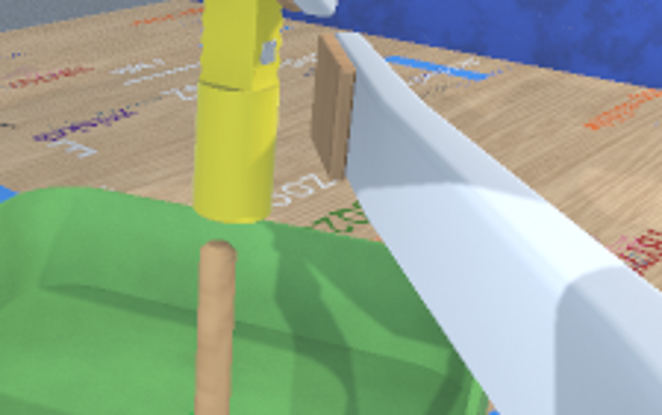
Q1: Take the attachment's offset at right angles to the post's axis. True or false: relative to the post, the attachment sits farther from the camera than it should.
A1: False
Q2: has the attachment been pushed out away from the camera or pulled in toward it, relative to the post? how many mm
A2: pulled in toward the camera, 7.4 mm
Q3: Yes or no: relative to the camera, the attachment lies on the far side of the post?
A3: No
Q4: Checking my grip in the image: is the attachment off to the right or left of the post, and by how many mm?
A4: Right, 1.7 mm
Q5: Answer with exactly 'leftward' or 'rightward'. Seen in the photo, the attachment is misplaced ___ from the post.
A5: rightward
